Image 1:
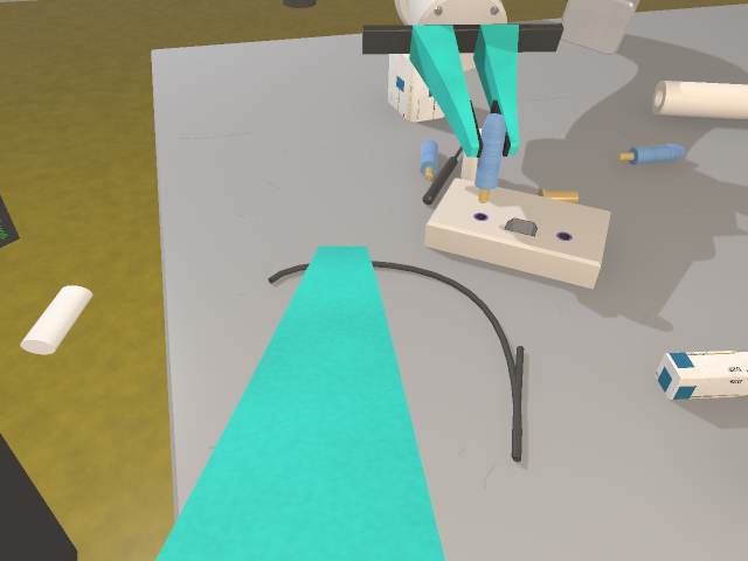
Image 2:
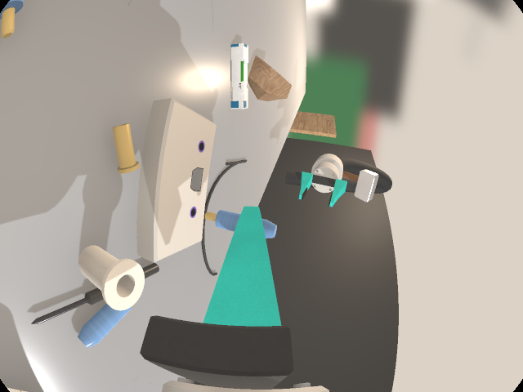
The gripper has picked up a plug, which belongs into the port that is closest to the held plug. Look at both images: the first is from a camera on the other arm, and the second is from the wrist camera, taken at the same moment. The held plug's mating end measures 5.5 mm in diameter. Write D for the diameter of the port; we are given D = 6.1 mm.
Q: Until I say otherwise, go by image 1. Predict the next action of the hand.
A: Move the plug 0.5 mm away from the camera. Then push it straight in.
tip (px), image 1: [483, 201]
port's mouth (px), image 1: [480, 216]
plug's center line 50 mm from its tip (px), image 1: [495, 116]
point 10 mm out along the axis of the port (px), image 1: [483, 202]
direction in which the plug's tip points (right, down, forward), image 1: [-0.02, 0.79, 0.62]
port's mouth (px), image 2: [193, 212]
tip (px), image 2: [206, 215]
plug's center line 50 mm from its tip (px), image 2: [275, 231]
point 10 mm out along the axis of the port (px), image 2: [204, 214]
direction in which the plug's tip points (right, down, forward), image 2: [-0.95, -0.17, 0.26]
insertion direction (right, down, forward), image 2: [-0.96, -0.16, 0.24]
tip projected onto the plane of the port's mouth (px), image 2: [193, 212]
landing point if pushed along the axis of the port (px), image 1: [480, 217]
